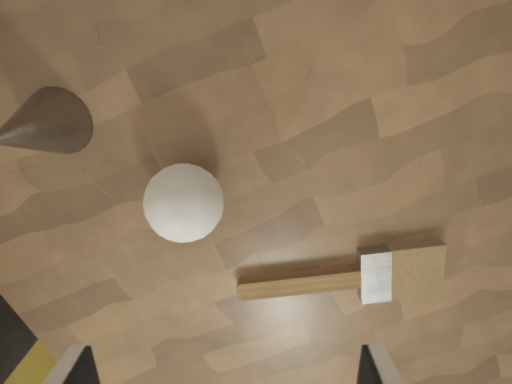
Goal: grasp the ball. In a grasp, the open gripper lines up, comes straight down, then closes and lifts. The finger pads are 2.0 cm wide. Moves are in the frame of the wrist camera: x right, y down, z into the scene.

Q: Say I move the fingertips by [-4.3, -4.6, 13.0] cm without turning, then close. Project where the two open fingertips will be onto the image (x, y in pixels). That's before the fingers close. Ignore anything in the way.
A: [124, 207] and [241, 206]

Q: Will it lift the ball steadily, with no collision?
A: Yes

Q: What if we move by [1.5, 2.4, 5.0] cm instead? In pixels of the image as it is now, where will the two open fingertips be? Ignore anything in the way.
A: [179, 363] and [357, 363]
